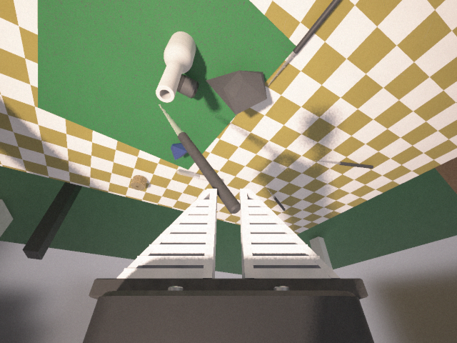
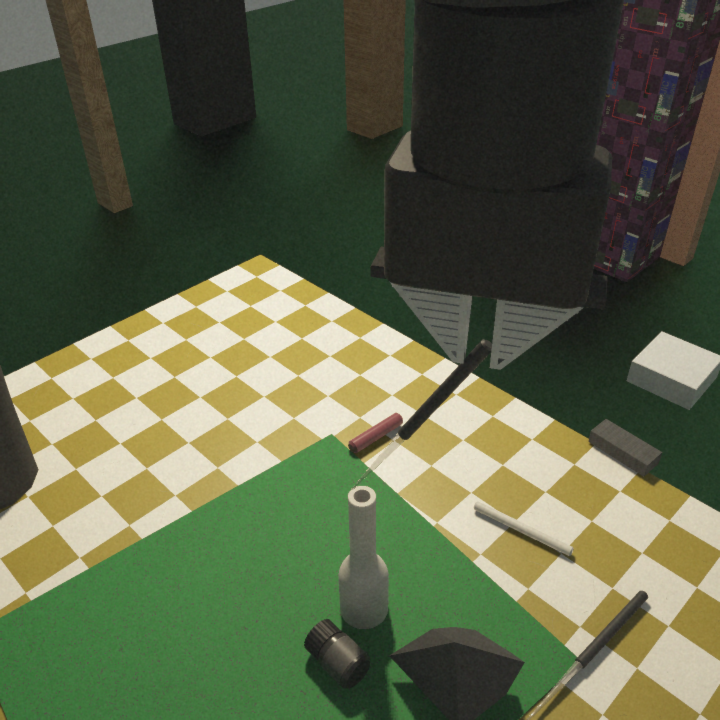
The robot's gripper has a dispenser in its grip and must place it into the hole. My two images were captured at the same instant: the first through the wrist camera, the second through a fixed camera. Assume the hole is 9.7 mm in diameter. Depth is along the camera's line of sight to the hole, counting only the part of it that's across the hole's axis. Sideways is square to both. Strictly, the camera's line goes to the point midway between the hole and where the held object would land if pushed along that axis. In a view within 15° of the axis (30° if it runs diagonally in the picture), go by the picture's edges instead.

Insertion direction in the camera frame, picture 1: [0.00, -0.77, 0.63]
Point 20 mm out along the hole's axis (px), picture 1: [160, 107]
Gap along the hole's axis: 9.2 mm
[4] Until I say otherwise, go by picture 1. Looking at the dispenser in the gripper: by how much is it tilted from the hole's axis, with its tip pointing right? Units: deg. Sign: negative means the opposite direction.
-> -23.8
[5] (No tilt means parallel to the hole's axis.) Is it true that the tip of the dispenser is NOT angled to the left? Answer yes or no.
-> no
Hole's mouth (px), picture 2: [362, 496]
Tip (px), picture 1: [159, 104]
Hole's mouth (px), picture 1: [165, 94]
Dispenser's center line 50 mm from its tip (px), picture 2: [400, 438]
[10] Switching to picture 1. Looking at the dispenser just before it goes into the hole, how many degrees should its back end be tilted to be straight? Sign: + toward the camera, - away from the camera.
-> -20.6°
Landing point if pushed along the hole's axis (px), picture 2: [352, 500]
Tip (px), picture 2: [352, 489]
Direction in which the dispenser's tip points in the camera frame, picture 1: [-0.51, -0.62, 0.60]
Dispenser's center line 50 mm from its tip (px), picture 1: [180, 133]
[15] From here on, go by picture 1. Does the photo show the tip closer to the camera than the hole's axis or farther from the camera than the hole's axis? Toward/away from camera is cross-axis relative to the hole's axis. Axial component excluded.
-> Farther
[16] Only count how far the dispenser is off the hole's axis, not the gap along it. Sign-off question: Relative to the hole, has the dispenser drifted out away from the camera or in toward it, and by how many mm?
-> Out away from the camera, 5.8 mm
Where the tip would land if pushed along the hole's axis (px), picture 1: [161, 99]
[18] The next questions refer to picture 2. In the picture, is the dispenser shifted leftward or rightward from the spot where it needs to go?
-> It's shifted leftward.
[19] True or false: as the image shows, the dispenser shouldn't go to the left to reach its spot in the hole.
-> True
